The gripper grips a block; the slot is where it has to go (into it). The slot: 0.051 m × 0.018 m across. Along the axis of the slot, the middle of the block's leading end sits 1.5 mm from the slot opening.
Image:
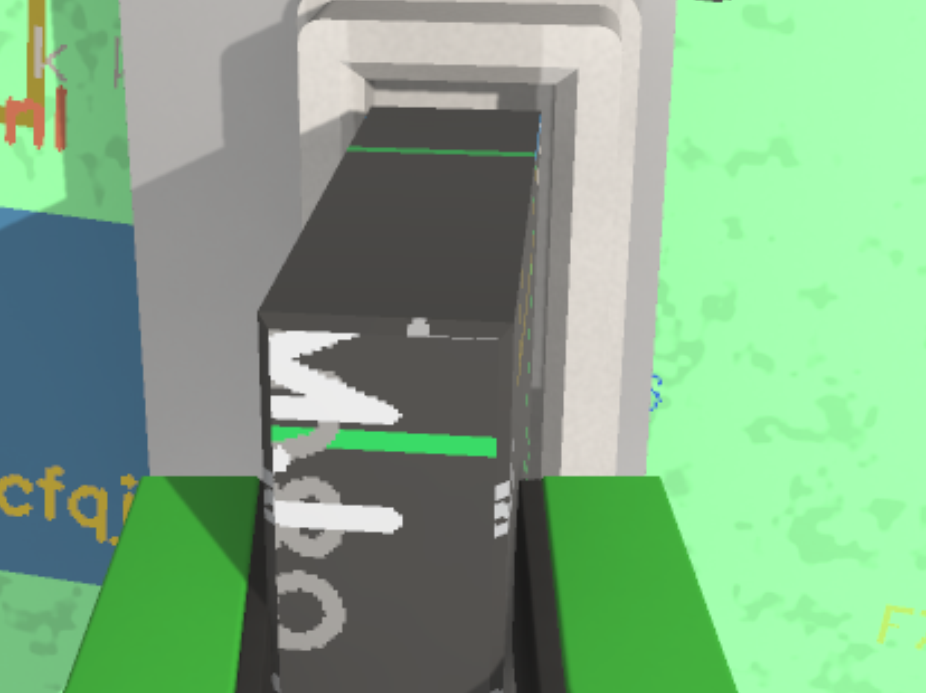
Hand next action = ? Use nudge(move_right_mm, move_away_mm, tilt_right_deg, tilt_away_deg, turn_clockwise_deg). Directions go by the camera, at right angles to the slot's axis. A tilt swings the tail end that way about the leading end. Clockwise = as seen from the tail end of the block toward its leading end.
nudge(-0.1, -0.3, 0, 0, 0)
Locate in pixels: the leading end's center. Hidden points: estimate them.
[452, 349]
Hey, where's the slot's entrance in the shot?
[453, 340]
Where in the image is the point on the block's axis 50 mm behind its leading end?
[390, 637]
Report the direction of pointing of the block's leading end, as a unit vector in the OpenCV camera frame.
[0.12, -0.36, 0.93]
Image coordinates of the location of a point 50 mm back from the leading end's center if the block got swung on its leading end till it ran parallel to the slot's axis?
[390, 637]
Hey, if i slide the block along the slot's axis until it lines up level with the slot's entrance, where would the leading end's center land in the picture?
[454, 343]
